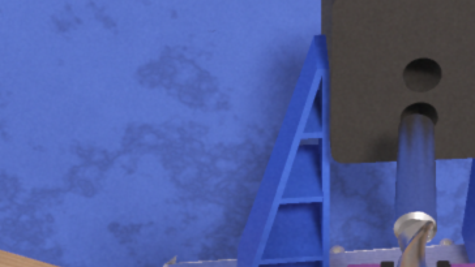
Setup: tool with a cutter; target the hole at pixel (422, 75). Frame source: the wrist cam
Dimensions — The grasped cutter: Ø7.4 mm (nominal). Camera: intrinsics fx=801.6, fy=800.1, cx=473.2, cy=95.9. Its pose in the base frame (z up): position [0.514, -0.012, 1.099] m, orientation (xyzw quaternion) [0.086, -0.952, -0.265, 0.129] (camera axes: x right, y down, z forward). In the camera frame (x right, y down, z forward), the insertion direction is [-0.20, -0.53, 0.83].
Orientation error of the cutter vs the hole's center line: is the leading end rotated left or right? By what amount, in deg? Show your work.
Leading end at (416, 127)
30 mm back along its center line: (415, 224)
If it were straight, that would be at (441, 224)
The difference has a component of 25.1 px left
At about 5.86 px/mm, that's 25.1 / 5.86 = 4.3 mm
Its back end leans asin(4.3 / 30) = 8° that way, so its leading end points right
Answer: Right, 8°
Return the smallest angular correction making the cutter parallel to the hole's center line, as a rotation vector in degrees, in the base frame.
[1, -9, 0]
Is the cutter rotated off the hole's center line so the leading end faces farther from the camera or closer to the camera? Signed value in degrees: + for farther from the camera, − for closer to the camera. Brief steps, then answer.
Leading end at (416, 127)
30 mm back along its center line: (415, 224)
If it were straight, that would be at (441, 224)
The difference has a component of 5.8 px closer to the camera
At about 4.37 px/mm, that's 5.8 / 4.37 = 1.3 mm
Its back end leans asin(1.3 / 30) = 2° that way, so its leading end points farther from the camera
Answer: 2
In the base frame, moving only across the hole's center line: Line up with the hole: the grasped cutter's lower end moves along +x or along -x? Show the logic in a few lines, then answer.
Move right ≈ 4.2 mm, along [-0.91, -0.42, 0.00]
Move farther from the camera ≈ 0.4 mm, along [-0.42, 0.91, 0.00]
x: 4.2 × -0.91 + 0.4 × -0.42 = -4.0 mm
Answer: -x
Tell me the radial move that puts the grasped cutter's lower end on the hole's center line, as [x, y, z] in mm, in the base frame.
[-3.9, -1.4, 0.0]
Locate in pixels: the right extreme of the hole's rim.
(441, 70)
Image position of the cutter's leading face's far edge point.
(419, 138)
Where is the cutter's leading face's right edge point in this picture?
(430, 124)
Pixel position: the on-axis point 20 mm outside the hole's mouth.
(437, 125)
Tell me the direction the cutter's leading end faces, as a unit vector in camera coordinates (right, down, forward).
[-0.06, -0.52, 0.85]
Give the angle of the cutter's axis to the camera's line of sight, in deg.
34°
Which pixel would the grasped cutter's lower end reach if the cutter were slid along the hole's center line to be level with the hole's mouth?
(403, 78)
